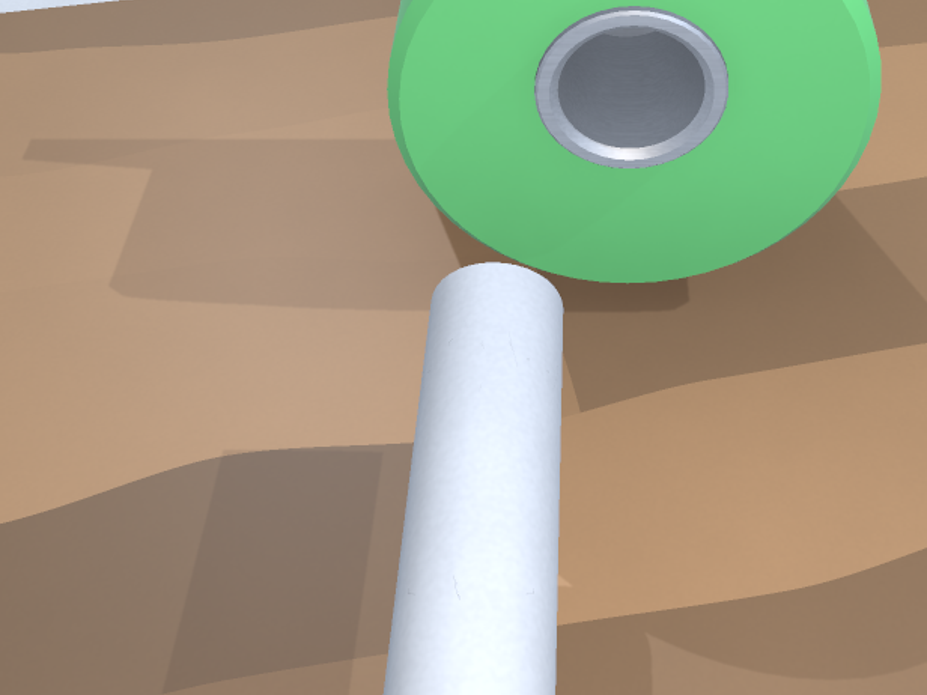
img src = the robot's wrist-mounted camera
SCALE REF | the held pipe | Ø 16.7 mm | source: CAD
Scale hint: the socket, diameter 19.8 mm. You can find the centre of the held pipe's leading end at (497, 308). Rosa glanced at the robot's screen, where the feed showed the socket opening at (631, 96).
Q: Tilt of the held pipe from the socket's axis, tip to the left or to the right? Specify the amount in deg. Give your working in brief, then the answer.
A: Tip at (497, 308)
50 mm back along its center line: (470, 685)
If it were straight, that would be at (470, 685)
The difference has a component of 0.0 px to the right
At about 10.17 px/mm, that's 0.0 / 10.17 = 0.0 mm
Its back end leans asin(0.0 / 50) = 0° that way
So: 0°
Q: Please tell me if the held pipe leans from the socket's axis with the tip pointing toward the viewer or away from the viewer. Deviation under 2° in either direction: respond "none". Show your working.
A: If it were straight, the held pipe would be seen about 48° from end-on
It's seen about 48° from end-on
Its back end leans 48 - 48 = 0°
So: none
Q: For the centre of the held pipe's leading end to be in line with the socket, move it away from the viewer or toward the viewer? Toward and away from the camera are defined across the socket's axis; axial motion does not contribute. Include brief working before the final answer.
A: Tip at (497, 308), socket at (631, 96)
Gap along the axis ≈ 27.1 mm
Pushed straight in, it lands at (507, 167)
Its miss has a component of 73.5 px away from the viewer
Scale that way ≈ 5.7 px/mm
Offset = 73.5 / 5.7 = 12.9 mm
So: toward
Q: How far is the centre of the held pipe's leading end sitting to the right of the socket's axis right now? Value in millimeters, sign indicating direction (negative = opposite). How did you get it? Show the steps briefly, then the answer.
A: Tip at (497, 308), socket at (631, 96)
Gap along the axis ≈ 27.1 mm
Pushed straight in, it lands at (507, 167)
Its miss has a component of 122.8 px to the left
Scale that way ≈ 7.25 px/mm
Offset = 122.8 / 7.25 = 16.9 mm
So: -16.9
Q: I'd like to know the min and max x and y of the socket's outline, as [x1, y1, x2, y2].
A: [558, 34, 705, 153]
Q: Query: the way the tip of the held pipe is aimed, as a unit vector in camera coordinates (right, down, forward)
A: [0.00, -0.76, 0.65]
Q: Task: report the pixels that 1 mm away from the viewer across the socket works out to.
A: 6.1
